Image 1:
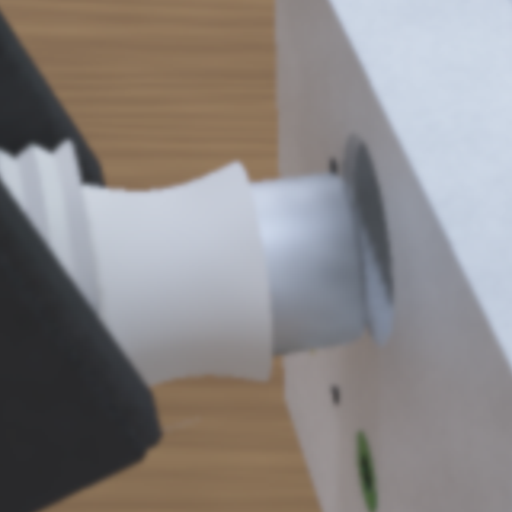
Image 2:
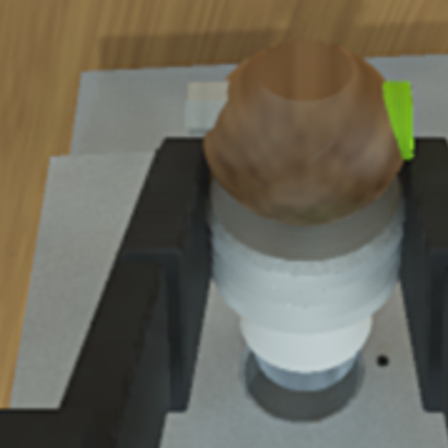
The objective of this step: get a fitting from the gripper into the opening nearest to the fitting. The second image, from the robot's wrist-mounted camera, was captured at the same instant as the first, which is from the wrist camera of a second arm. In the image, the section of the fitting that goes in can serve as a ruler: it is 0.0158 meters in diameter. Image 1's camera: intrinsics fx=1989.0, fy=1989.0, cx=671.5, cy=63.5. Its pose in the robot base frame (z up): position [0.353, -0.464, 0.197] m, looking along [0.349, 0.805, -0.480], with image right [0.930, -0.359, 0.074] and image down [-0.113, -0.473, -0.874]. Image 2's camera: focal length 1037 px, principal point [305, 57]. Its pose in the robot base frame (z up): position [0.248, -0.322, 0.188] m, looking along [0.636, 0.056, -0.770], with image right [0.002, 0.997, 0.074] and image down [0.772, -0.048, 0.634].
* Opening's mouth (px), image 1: [366, 239]
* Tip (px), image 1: [347, 256]
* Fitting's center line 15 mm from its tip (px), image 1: [181, 281]
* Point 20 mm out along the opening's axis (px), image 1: [142, 272]
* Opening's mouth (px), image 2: [301, 367]
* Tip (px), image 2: [305, 349]
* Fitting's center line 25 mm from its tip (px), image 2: [305, 245]
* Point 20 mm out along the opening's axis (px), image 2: [301, 286]
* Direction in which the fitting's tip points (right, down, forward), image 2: [0.00, 0.77, 0.64]
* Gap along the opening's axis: 1.6 mm
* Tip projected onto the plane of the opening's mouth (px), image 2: [305, 355]
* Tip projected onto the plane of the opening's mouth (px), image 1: [364, 254]
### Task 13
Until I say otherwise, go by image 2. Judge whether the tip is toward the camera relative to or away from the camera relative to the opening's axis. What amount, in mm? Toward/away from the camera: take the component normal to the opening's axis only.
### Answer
Away, 2.2 mm
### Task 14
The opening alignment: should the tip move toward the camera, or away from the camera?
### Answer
Toward
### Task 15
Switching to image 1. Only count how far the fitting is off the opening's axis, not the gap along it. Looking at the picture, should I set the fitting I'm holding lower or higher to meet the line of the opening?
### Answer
higher
